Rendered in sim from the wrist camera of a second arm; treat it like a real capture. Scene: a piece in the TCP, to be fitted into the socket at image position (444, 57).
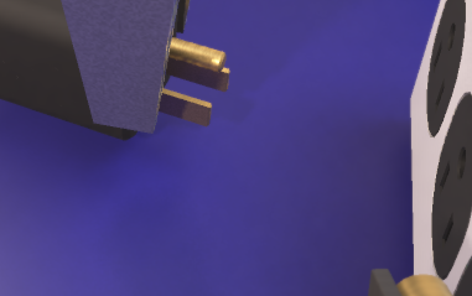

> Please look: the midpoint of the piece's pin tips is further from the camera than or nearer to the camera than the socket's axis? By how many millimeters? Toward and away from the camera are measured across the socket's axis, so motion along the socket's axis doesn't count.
10 mm further
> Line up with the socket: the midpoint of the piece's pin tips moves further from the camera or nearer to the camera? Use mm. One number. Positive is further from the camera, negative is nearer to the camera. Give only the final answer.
-10
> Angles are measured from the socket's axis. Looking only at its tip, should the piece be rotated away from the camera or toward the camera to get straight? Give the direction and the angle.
Away from the camera, 8°
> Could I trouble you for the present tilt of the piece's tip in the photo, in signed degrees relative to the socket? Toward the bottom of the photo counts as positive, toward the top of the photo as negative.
+7°
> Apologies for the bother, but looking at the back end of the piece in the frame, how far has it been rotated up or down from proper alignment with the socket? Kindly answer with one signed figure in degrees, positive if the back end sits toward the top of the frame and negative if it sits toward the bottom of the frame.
+7°
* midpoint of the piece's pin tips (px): (221, 81)
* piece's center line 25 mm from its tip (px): (122, 51)
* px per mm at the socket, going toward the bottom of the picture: 4.7
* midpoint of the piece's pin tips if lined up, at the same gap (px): (228, 23)
